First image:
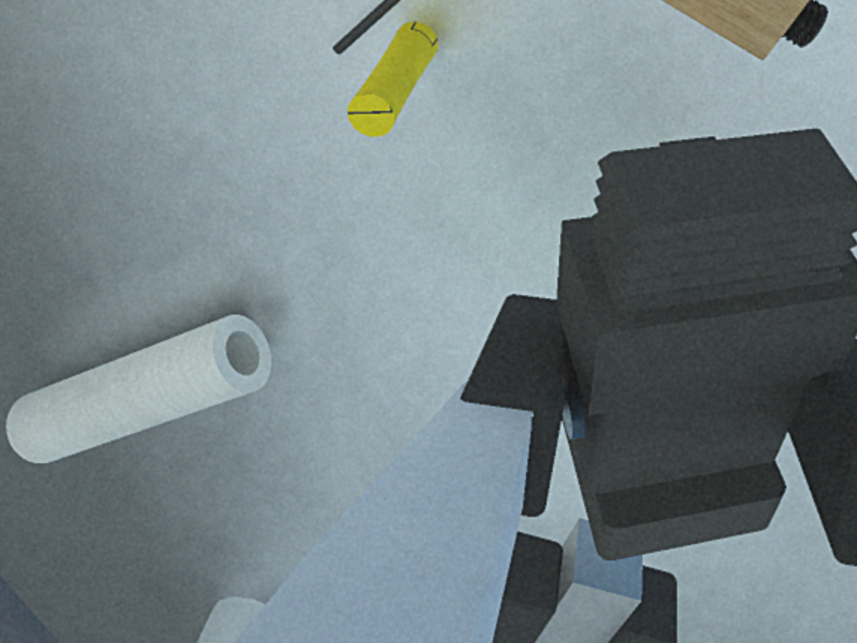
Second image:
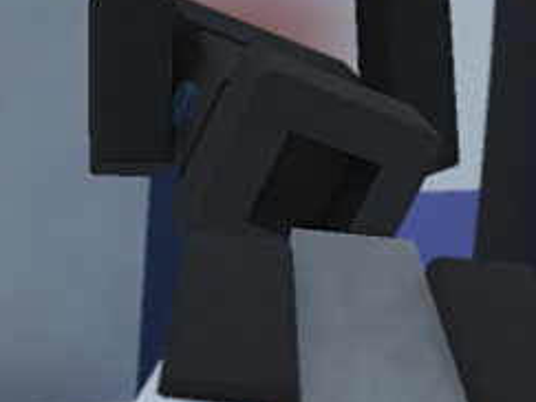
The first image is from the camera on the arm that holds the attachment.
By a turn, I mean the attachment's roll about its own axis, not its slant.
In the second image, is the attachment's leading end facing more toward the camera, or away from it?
Toward
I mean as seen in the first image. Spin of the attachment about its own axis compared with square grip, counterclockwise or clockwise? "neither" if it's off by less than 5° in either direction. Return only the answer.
Counterclockwise
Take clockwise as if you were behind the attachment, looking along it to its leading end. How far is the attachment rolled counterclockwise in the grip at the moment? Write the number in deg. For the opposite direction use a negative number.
20
